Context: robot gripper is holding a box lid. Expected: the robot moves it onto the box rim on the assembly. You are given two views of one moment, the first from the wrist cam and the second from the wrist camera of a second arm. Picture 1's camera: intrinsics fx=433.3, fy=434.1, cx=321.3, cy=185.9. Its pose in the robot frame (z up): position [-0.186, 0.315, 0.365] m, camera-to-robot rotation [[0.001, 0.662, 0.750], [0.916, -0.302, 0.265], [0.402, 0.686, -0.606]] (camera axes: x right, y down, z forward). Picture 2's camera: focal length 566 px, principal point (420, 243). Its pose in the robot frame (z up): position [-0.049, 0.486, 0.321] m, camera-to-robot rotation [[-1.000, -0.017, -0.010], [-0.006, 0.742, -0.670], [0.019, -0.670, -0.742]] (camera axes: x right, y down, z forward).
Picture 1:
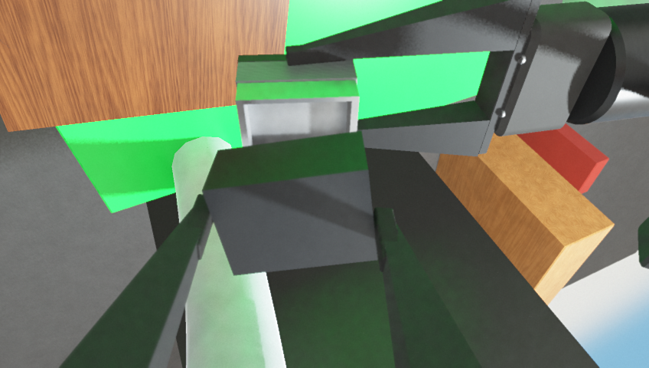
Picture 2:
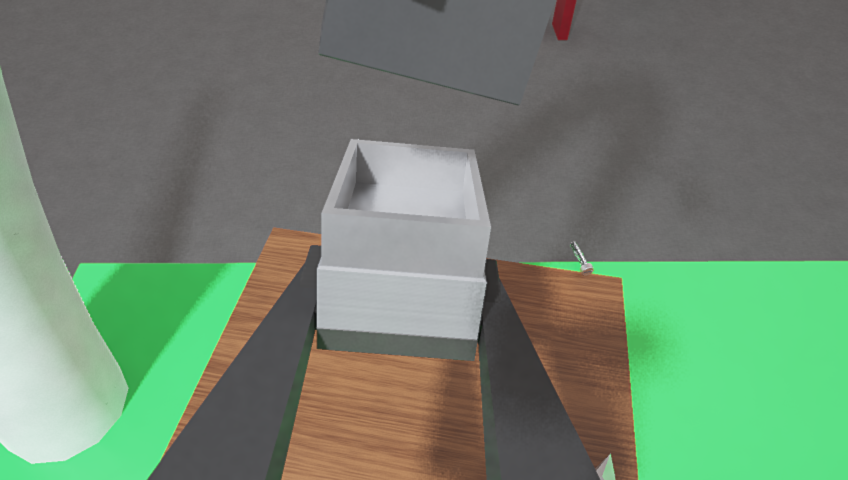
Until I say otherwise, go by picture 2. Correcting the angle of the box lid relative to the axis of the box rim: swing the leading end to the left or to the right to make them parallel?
Right
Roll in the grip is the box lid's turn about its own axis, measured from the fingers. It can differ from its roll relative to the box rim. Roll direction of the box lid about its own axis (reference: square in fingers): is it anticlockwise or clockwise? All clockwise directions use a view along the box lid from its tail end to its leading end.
Anticlockwise
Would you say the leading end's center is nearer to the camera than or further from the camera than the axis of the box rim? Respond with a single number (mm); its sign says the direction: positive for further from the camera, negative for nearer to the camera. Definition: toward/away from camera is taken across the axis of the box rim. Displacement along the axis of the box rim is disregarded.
1.5
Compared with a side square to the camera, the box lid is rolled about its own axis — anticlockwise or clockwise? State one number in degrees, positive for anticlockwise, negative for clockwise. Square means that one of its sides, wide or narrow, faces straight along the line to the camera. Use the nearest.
9
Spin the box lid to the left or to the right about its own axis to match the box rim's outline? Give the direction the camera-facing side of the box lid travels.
Left
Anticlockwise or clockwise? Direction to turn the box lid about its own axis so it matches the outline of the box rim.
Clockwise
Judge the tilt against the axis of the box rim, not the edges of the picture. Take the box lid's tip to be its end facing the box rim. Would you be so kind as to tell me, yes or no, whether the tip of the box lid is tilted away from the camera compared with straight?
No
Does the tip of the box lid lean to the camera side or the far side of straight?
It leans to the camera side, by 4°.
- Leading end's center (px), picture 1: (298, 183)
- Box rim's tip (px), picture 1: (299, 133)
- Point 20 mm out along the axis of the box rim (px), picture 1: (300, 161)
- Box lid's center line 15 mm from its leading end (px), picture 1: (296, 204)
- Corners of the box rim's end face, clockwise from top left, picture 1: (235, 100), (359, 96), (354, 162), (245, 166)
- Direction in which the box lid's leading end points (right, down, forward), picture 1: [0.00, -0.57, 0.82]
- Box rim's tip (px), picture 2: (410, 176)
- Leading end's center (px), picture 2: (405, 59)
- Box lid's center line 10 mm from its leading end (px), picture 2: (416, 17)
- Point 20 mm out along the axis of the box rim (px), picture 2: (416, 103)
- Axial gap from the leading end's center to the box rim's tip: 30.6 mm
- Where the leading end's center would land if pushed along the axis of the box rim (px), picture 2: (397, 173)
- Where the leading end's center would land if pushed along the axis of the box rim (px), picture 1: (296, 139)
